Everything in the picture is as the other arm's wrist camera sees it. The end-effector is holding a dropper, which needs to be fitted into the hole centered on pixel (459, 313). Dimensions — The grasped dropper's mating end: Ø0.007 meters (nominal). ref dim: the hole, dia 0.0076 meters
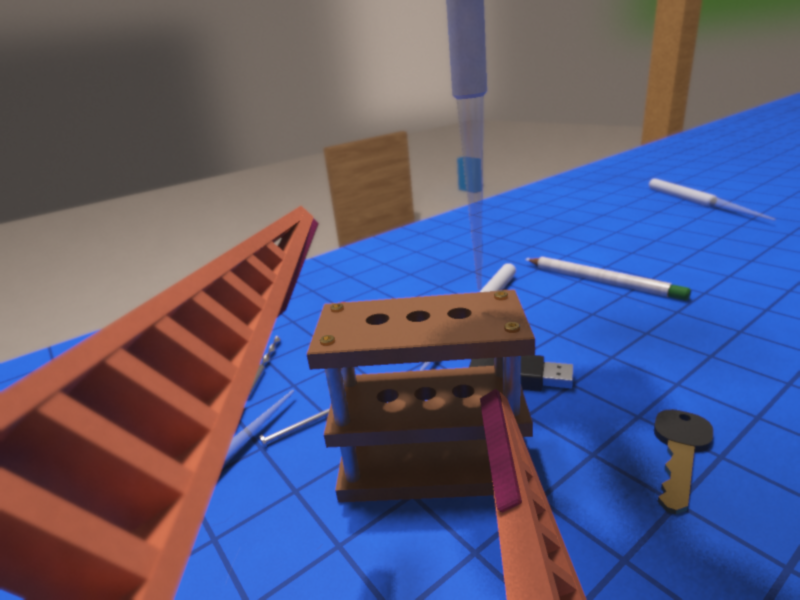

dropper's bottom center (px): (479, 289)
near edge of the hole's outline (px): (459, 319)
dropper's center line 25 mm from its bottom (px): (475, 208)
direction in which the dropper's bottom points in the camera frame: [0.12, 0.90, 0.43]
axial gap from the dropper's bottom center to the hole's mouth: 7.5 mm
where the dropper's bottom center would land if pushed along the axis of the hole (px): (480, 311)
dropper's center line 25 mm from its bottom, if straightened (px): (477, 208)
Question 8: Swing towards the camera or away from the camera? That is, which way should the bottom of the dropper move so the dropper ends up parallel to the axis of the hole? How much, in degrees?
1° away
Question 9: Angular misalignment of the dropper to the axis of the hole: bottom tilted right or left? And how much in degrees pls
1° right
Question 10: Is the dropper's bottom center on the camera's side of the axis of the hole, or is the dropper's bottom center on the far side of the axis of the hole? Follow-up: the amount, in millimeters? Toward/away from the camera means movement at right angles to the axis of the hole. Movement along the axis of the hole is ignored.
0.9 mm to the far side
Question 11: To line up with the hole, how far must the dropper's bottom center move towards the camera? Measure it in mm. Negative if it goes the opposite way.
0.9
